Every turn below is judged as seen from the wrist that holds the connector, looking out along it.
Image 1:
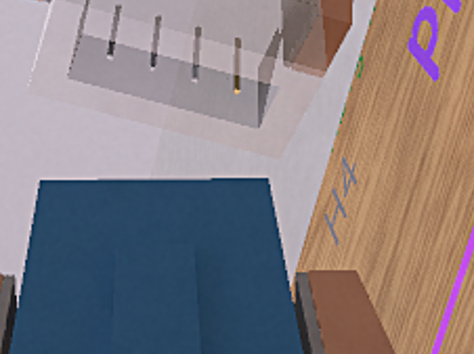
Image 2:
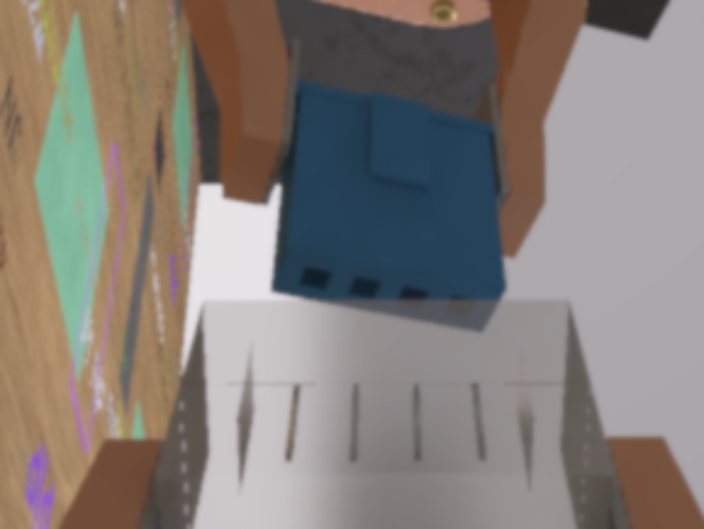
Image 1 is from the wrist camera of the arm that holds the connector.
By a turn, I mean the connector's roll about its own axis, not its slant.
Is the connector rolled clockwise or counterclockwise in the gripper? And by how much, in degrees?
0.0 deg
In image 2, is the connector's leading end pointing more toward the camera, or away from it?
toward
